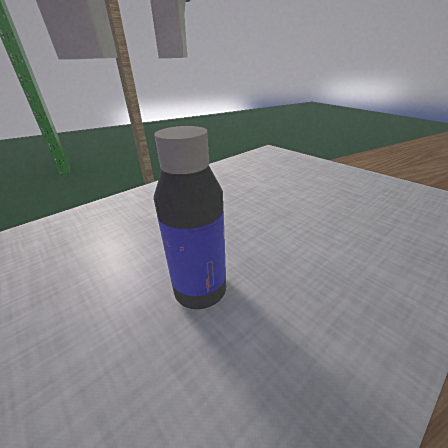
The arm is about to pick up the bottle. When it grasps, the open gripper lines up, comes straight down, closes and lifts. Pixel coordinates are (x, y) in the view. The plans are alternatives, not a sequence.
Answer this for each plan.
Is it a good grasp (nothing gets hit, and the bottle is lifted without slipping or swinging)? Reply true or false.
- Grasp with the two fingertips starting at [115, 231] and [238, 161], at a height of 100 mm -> false
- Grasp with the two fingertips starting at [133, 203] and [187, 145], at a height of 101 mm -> true
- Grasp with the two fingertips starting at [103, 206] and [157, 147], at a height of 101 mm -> false
